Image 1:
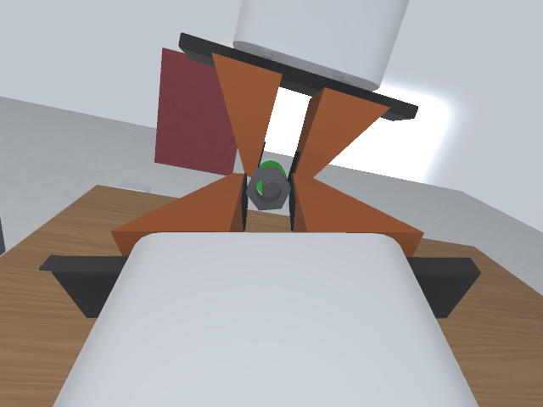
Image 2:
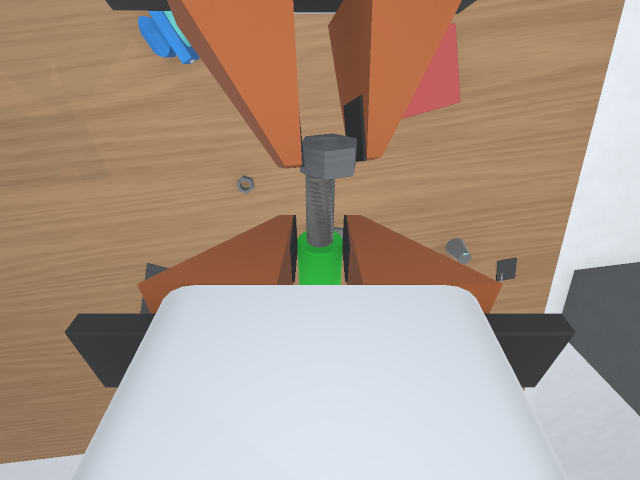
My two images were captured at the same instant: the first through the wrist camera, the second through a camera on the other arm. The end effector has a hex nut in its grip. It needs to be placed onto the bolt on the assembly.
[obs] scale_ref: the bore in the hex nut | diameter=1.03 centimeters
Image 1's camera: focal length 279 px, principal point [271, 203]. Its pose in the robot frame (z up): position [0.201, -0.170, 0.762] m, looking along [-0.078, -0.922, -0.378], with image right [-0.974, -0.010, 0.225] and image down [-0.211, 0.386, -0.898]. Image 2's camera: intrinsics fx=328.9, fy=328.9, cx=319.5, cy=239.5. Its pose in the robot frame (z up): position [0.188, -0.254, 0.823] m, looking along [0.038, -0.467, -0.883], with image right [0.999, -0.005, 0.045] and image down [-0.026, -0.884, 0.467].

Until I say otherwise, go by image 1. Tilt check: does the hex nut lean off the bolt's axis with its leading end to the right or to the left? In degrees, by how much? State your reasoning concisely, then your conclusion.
Leading end at [268, 185]
10 mm back along its center line: [268, 191]
If it were straight, that would be at [268, 190]
The difference has a component of 0.5 px to the left
At about 2.55 px/mm, that's 0.5 / 2.55 = 0.2 mm
Its back end leans asin(0.2 / 10) = 1° that way, so its leading end points to the right
Answer: Right, 1°

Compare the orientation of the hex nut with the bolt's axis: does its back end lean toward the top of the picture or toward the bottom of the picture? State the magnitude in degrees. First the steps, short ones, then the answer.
Leading end at [268, 185]
10 mm back along its center line: [268, 191]
If it were straight, that would be at [268, 190]
The difference has a component of 1.4 px toward the bottom of the picture
At about 2.5 px/mm, that's 1.4 / 2.5 = 0.6 mm
Its back end leans asin(0.6 / 10) = 3° that way, so its leading end points toward the top of the picture
Answer: Down, 3°

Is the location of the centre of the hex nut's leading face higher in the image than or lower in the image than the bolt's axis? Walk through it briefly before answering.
Leading end at [268, 185], bolt at [272, 191]
Gap along the axis ≈ 2.3 mm
Pushed straight on, it lands at [268, 184]
Its miss has a component of 7.1 px toward the top of the picture
Scale that way ≈ 2.25 px/mm
Offset = 7.1 / 2.25 = 3.2 mm
Answer: Higher
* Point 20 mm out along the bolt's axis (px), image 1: [274, 202]
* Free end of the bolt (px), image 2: [320, 172]
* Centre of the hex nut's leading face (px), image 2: [328, 169]
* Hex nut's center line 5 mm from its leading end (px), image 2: [329, 153]
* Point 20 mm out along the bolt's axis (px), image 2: [320, 107]
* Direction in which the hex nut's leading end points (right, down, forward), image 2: [0.00, 0.84, 0.55]
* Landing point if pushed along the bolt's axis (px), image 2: [328, 176]

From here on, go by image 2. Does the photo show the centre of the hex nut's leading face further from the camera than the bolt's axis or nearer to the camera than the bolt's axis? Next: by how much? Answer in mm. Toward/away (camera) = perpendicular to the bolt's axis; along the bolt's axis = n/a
Nearer, 2.5 mm

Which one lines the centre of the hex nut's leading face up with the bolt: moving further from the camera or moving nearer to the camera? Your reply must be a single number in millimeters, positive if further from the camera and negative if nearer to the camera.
2.5
